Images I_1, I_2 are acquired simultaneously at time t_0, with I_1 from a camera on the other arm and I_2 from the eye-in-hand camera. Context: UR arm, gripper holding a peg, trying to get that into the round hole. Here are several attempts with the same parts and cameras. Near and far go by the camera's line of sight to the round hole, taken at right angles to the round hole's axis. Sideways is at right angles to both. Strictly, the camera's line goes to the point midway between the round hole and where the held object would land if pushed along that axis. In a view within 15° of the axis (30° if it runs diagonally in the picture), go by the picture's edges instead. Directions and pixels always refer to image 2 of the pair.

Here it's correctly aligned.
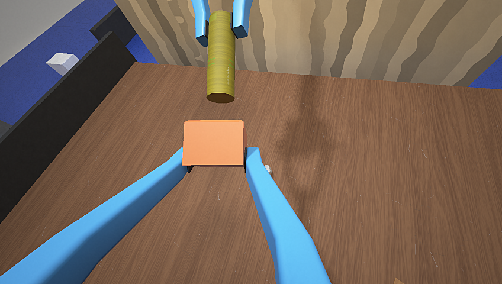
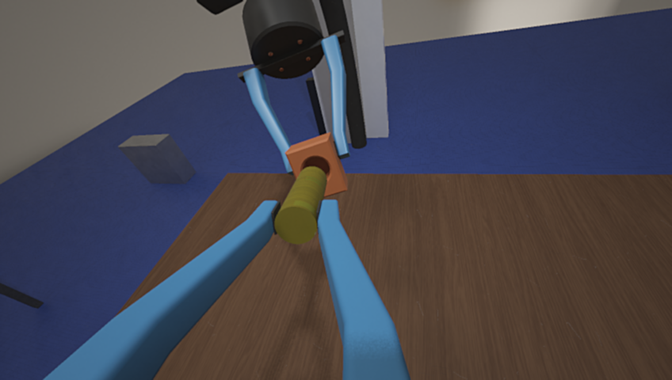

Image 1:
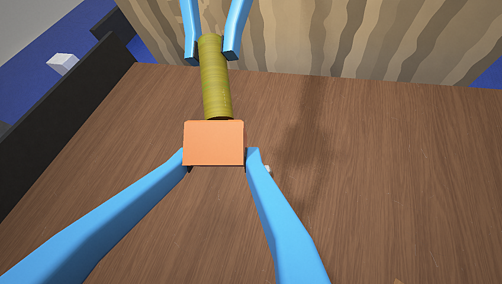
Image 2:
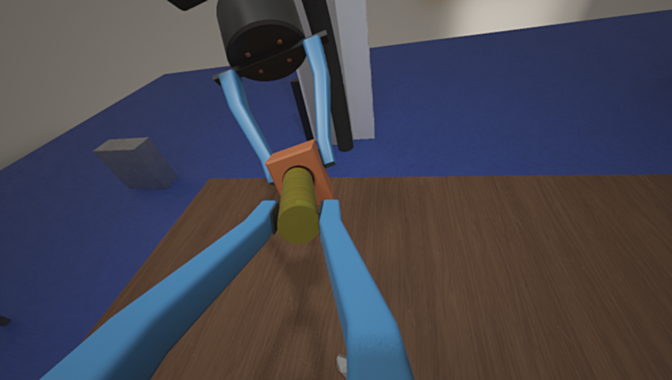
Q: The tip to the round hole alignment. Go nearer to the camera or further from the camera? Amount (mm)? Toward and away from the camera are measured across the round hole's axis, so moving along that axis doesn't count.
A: 1.6 mm further
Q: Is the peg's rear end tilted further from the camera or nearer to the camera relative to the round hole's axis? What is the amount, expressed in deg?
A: 3° nearer
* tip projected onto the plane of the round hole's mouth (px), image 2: [298, 179]
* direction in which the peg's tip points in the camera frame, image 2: [-0.15, -0.36, 0.92]
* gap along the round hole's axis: 4.8 mm

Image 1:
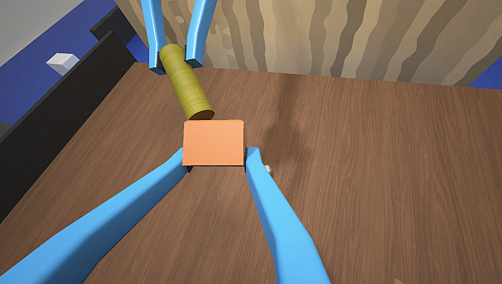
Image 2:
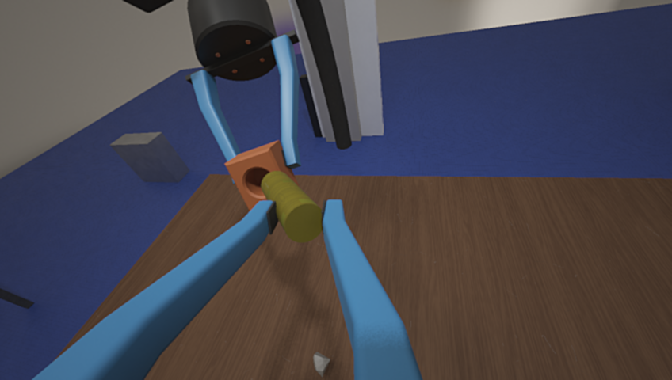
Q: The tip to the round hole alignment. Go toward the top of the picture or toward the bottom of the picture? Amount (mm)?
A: 2.0 mm down
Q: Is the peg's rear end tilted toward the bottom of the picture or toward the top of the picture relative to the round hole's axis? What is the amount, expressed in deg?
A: 3° up
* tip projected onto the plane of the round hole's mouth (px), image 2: [279, 181]
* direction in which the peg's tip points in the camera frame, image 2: [-0.42, -0.31, 0.85]
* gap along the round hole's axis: 9.4 mm

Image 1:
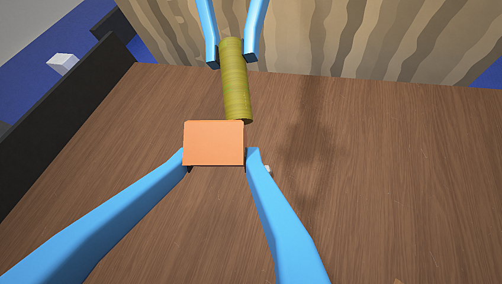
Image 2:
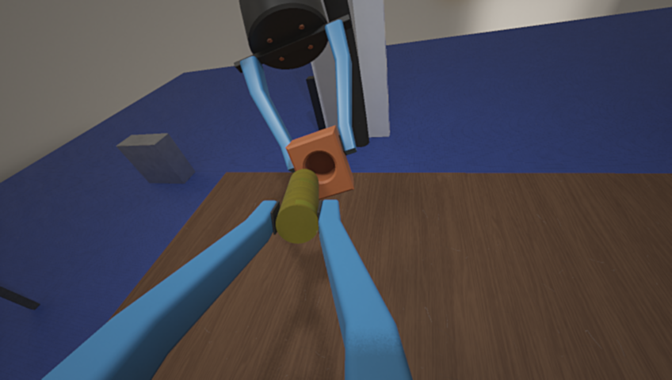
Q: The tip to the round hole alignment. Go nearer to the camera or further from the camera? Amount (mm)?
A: 15.8 mm nearer
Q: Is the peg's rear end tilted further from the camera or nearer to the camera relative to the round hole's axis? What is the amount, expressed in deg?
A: 4° nearer
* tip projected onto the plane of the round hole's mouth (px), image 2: [305, 180]
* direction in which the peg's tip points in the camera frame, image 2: [-0.06, -0.34, 0.94]
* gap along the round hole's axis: 5.8 mm

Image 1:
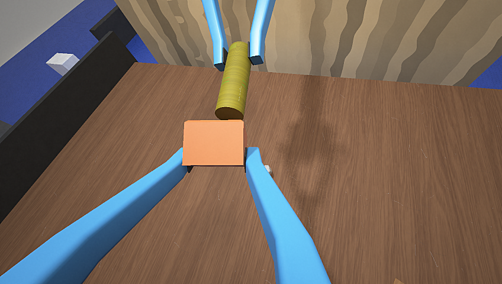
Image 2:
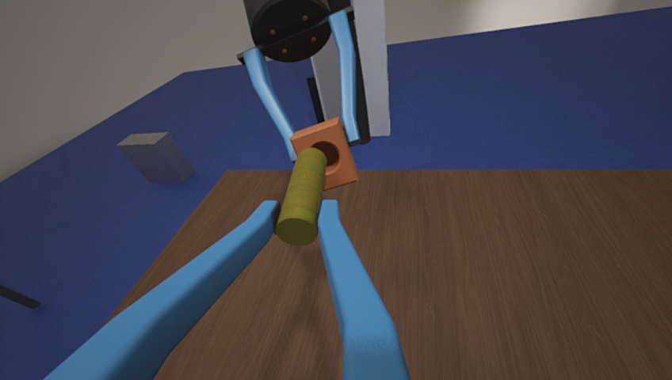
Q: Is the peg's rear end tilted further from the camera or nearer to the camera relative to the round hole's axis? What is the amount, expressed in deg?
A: 16° further
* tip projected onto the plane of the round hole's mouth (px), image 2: [313, 157]
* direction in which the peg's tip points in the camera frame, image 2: [0.04, -0.64, 0.77]
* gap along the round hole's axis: 9.2 mm

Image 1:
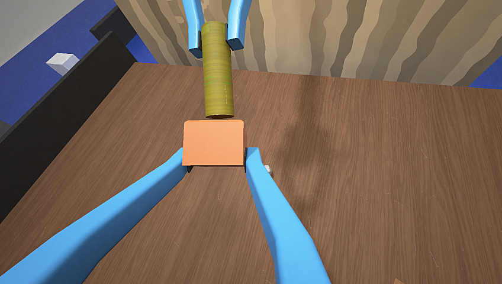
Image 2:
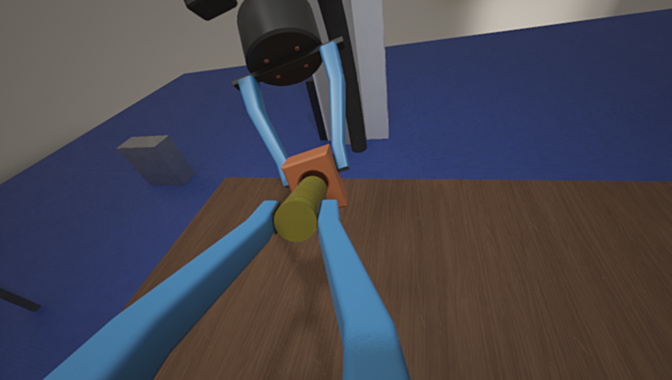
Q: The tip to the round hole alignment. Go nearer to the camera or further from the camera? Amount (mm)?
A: 0.2 mm nearer
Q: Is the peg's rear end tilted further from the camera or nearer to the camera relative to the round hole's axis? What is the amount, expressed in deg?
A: 8° nearer
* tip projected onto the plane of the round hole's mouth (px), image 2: [314, 186]
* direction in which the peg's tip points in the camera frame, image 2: [0.04, -0.24, 0.97]
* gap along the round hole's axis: 9.2 mm
